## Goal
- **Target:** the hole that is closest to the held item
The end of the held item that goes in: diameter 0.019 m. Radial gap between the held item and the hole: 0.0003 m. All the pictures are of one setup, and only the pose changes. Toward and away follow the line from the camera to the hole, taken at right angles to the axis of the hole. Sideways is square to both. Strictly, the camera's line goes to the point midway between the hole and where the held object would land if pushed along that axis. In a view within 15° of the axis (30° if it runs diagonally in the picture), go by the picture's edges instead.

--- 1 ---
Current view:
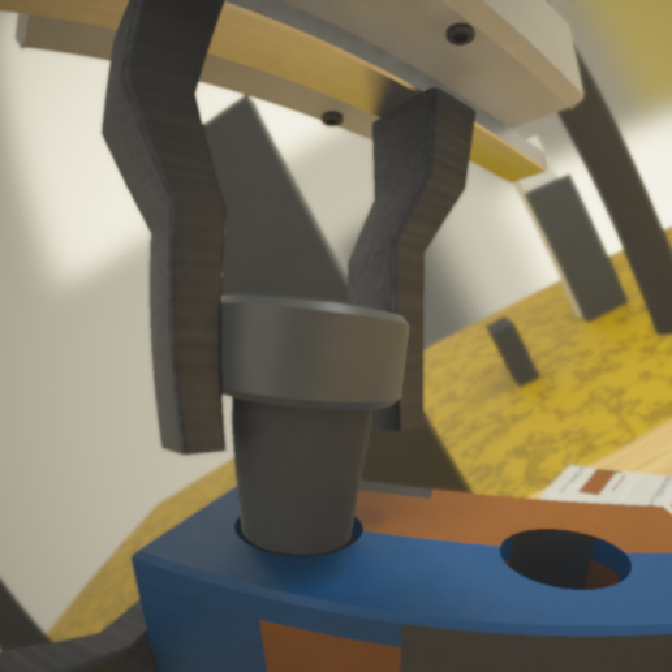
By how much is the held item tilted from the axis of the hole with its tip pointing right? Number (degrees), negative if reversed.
-2

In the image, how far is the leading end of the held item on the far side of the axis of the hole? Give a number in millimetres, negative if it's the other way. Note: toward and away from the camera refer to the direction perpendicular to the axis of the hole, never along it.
-3.3

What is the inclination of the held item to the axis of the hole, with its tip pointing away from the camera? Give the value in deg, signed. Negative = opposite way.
-2

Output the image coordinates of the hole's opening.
(298, 525)

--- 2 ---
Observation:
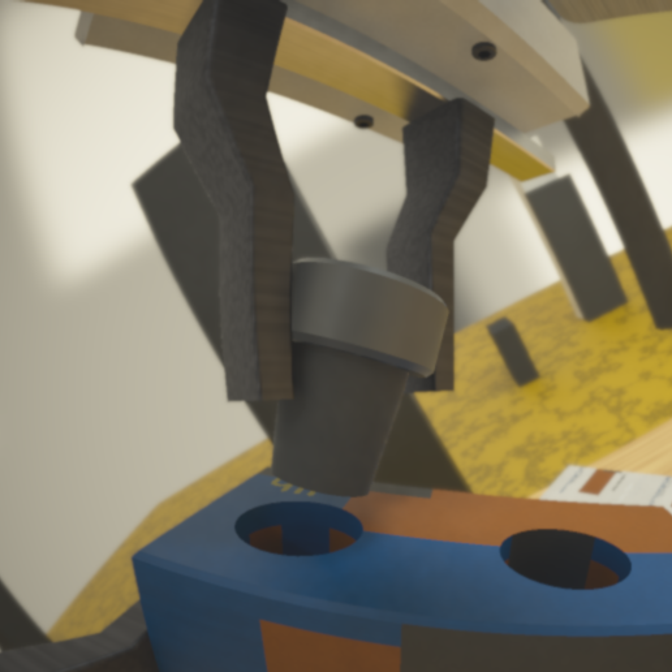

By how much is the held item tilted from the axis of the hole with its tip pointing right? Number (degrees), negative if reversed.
-11

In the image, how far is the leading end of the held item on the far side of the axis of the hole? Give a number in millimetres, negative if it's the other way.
4.0

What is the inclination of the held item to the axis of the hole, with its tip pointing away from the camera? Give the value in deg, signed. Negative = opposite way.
-7

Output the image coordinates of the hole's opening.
(298, 525)

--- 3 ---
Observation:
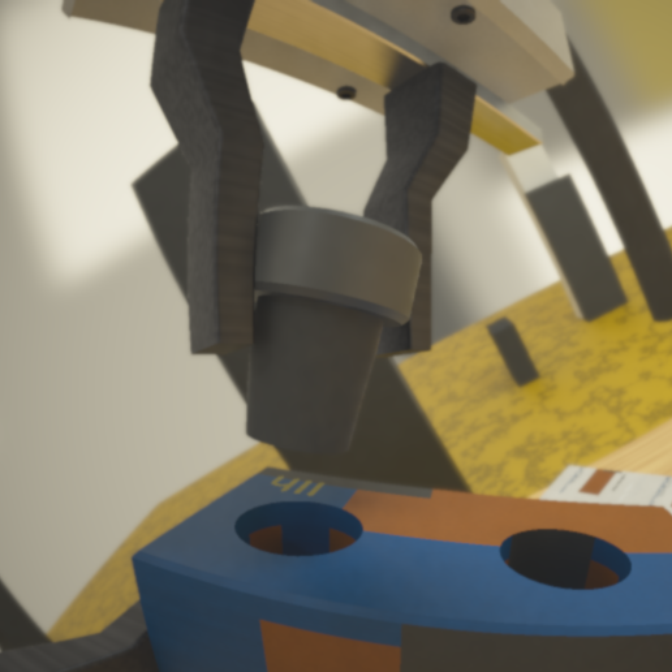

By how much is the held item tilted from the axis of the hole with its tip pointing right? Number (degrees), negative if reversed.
-7

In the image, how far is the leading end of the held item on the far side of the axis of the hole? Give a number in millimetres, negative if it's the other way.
3.0

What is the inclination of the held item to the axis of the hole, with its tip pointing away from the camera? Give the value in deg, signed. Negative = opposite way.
-4

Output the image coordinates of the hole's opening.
(298, 525)
